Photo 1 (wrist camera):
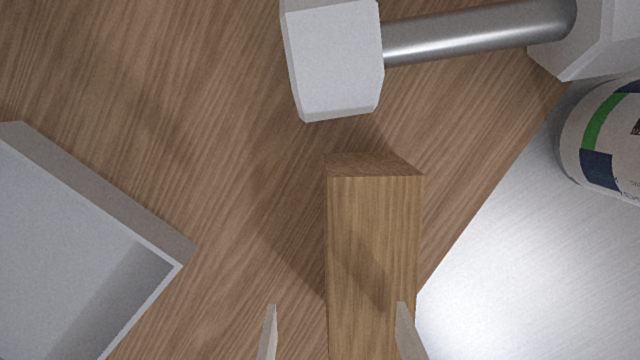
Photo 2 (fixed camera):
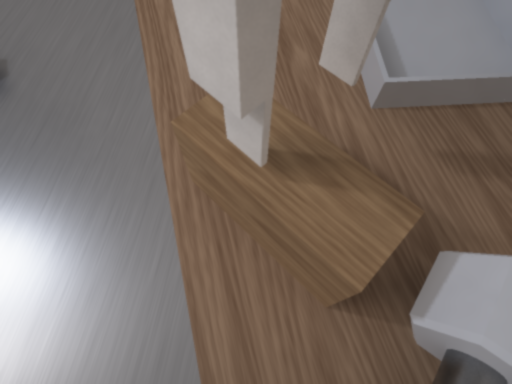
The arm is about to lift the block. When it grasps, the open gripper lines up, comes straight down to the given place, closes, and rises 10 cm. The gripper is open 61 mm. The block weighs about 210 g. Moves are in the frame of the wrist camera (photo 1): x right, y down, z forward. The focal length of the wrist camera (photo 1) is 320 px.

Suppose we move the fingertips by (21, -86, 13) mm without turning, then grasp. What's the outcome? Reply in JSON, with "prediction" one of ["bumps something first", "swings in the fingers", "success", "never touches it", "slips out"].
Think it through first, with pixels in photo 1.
Open fingertips: (317, 155) and (427, 153)
Their height above the table: 38 mm
Way in: clear.
The fingers overlap it by 26 mm from their tips.
Width at the pads: 47 mm
Once gripped, the pads press on it head-on.
Weight: about 210 g
Center of mass: (363, 253), 58 mm horizontally from the middle of where it's gripped
The pads can hold that.
Answer: {"prediction": "success"}

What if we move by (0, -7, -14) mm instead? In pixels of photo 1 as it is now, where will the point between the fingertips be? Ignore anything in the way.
(337, 319)

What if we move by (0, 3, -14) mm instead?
(337, 341)

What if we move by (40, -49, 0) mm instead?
(414, 224)

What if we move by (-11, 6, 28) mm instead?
(315, 309)
